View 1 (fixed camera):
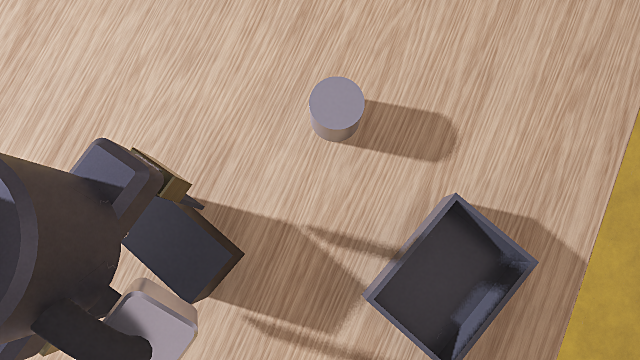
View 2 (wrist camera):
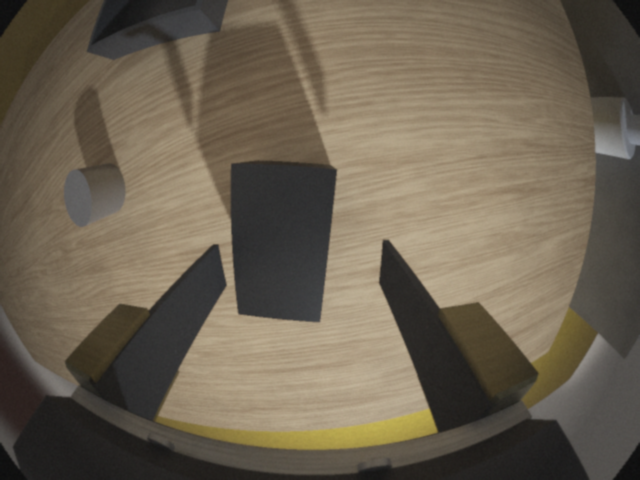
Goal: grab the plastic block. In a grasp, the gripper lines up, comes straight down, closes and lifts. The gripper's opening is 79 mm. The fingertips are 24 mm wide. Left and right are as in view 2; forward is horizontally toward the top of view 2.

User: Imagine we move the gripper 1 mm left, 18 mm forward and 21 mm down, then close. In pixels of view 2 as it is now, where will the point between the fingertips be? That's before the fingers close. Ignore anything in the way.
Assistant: [298, 216]

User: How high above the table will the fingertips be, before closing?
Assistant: 22 mm

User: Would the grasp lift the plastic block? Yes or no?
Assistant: Yes
